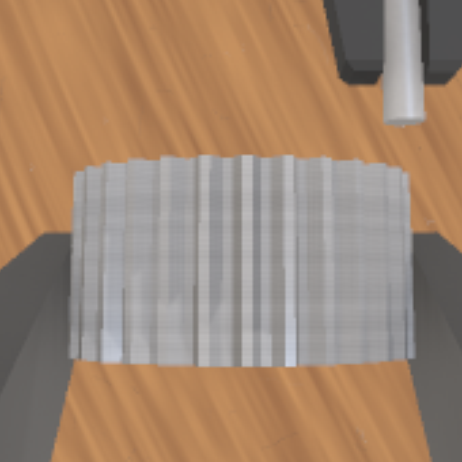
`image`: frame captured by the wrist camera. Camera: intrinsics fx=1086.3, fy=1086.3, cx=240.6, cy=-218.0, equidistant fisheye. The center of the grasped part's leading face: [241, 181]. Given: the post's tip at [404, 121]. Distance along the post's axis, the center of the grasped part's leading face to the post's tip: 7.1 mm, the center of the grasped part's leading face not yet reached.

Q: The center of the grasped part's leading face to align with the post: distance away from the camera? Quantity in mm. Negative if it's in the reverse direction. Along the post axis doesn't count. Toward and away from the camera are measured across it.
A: -0.5
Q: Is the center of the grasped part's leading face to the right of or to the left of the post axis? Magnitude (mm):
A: 20.5 mm left
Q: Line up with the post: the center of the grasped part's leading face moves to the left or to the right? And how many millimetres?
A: 20.5 mm right
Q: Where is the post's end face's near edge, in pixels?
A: [405, 117]
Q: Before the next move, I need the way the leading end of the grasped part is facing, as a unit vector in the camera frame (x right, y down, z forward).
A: [0.00, -0.87, 0.49]
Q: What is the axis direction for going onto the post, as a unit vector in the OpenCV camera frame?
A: [0.00, -0.88, 0.48]
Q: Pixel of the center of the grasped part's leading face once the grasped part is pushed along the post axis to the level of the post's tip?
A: [241, 126]
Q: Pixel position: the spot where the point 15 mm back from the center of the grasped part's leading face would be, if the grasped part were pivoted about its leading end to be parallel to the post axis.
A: [241, 299]
